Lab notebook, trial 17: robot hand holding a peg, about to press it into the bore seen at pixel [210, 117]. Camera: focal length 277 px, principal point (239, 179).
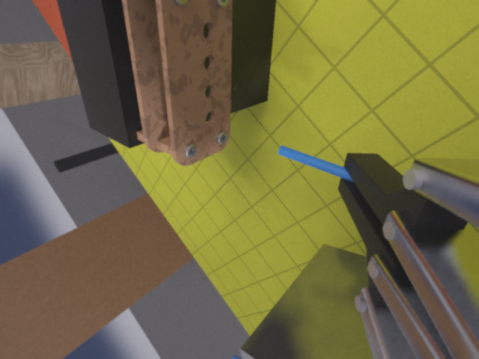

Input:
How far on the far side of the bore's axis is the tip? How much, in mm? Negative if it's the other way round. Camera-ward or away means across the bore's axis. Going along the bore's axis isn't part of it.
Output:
+40.5
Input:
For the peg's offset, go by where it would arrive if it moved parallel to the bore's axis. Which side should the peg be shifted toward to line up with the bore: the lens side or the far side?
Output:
the lens side
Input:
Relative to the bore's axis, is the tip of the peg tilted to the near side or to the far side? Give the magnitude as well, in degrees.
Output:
0°
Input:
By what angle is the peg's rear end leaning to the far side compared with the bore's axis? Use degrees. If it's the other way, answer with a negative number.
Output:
0
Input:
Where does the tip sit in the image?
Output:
(280, 150)
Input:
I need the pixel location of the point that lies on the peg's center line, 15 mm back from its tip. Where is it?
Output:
(311, 161)
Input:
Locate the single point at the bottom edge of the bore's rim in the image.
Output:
(208, 124)
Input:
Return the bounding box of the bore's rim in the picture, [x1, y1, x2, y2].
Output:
[205, 111, 215, 124]
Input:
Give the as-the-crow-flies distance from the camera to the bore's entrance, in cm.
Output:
9.6 cm
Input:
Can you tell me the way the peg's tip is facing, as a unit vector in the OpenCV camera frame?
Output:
[-0.77, -0.36, 0.52]
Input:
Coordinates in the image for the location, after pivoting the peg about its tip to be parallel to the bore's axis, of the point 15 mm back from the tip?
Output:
(311, 160)
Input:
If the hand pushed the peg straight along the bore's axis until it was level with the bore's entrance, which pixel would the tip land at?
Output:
(264, 144)
